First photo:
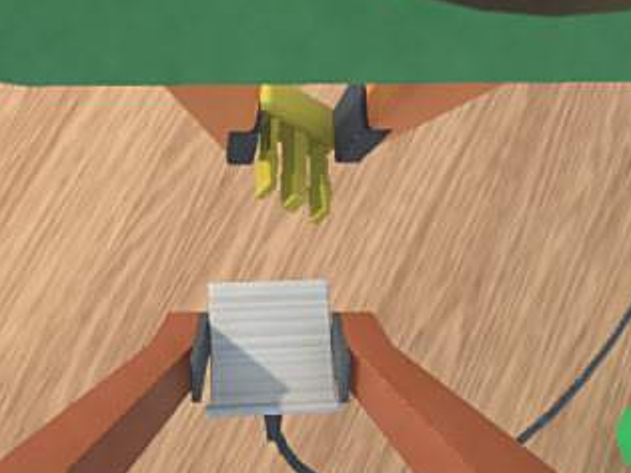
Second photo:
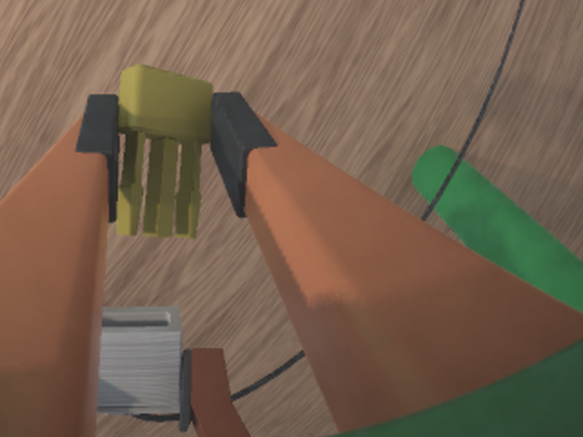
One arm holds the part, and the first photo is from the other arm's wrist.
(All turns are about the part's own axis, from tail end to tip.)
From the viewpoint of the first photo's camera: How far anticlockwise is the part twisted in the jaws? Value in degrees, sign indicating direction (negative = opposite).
-32
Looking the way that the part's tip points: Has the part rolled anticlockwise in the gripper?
Yes
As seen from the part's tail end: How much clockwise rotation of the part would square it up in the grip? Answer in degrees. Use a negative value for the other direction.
32
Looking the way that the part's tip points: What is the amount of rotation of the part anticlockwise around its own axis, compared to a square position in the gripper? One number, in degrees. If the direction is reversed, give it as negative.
32
